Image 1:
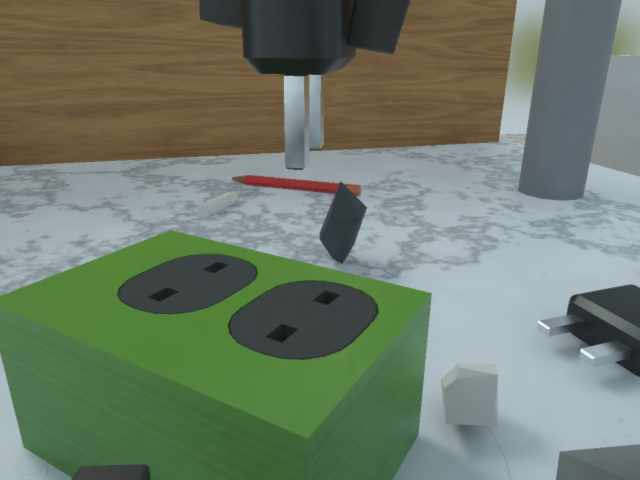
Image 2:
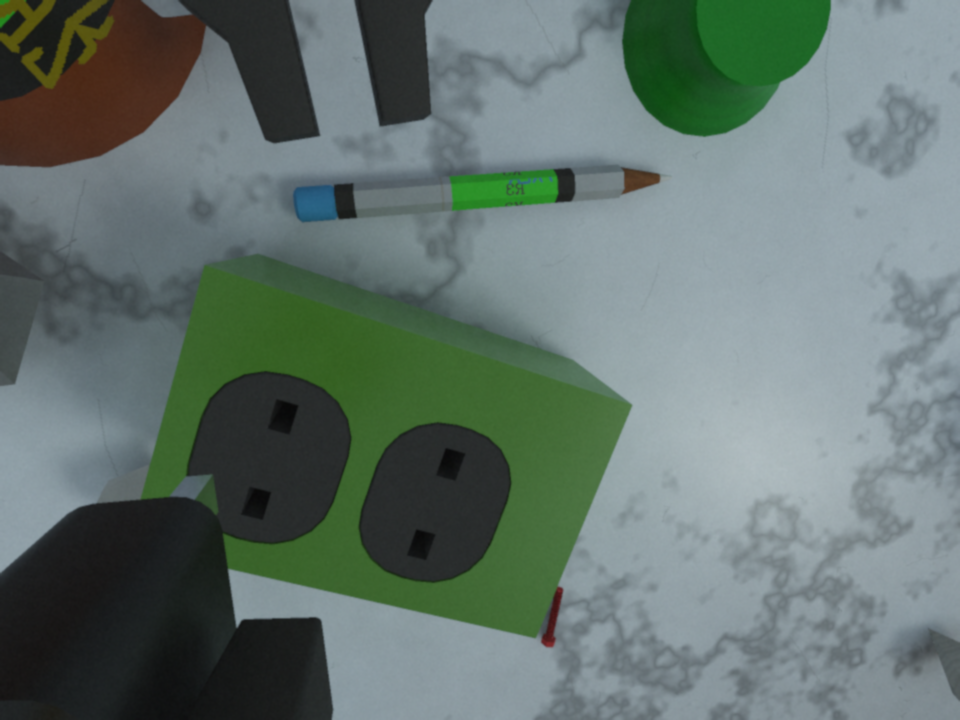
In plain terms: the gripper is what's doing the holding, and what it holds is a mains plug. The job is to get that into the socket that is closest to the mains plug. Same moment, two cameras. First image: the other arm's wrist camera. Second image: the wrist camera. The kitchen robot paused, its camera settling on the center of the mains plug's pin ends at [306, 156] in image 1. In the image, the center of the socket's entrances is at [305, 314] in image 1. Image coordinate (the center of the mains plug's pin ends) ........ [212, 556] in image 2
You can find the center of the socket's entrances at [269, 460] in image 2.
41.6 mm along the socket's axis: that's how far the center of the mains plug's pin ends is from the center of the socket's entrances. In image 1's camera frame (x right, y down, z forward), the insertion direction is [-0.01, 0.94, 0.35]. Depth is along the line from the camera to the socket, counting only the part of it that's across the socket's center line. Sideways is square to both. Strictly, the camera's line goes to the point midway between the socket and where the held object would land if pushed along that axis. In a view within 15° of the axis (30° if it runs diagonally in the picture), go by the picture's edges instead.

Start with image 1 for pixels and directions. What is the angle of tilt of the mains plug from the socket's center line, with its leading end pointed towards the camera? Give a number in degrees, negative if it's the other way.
0
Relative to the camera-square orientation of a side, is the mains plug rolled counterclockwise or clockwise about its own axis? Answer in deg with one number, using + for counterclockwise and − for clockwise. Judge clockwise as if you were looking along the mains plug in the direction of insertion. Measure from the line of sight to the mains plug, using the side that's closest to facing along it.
-10
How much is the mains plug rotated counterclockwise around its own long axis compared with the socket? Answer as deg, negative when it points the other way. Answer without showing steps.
22
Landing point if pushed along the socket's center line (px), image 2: [266, 457]
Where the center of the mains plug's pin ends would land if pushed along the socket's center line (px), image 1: [306, 315]
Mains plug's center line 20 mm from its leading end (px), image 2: [166, 640]
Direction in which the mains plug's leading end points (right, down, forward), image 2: [-0.14, -0.22, 0.97]
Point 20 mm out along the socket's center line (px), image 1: [305, 242]
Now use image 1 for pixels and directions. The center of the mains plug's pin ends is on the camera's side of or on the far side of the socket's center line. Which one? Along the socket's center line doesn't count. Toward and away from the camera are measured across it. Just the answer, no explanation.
Camera's side
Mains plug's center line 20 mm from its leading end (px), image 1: [306, 65]
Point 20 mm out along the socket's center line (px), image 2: [248, 500]
